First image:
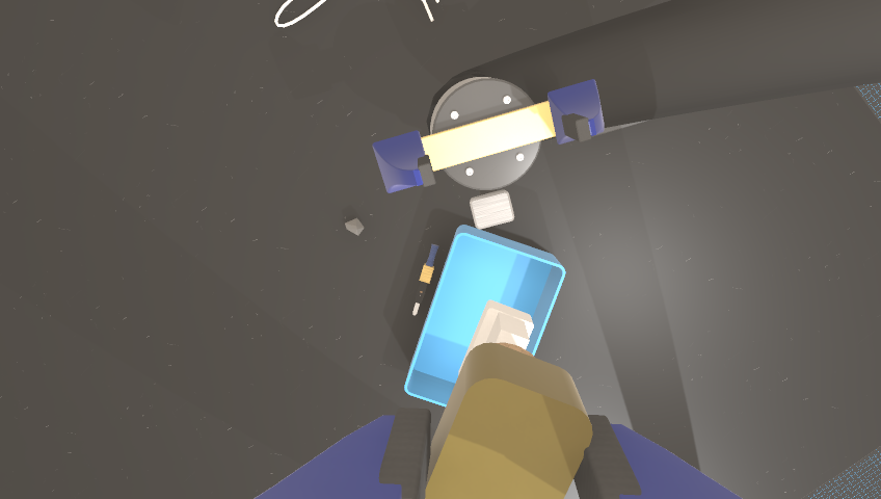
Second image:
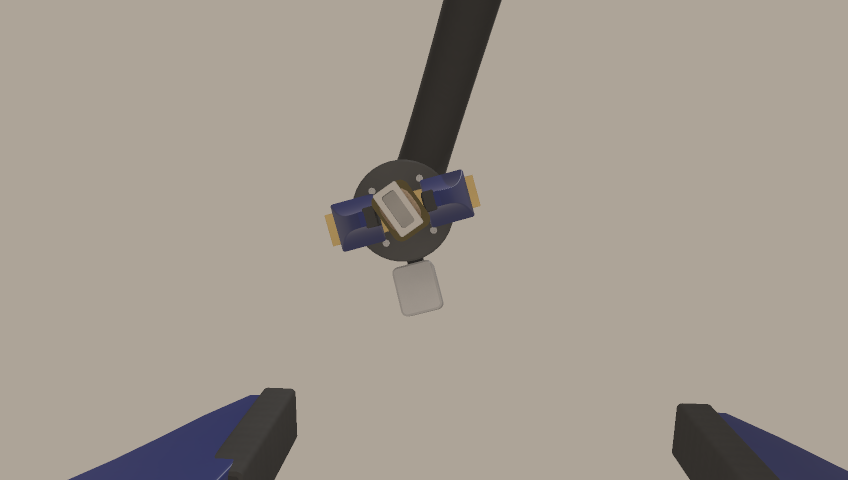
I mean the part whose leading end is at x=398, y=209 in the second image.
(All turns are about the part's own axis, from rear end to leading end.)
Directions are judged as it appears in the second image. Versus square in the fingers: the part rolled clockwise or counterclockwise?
counterclockwise
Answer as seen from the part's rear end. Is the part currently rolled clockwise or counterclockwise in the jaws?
clockwise
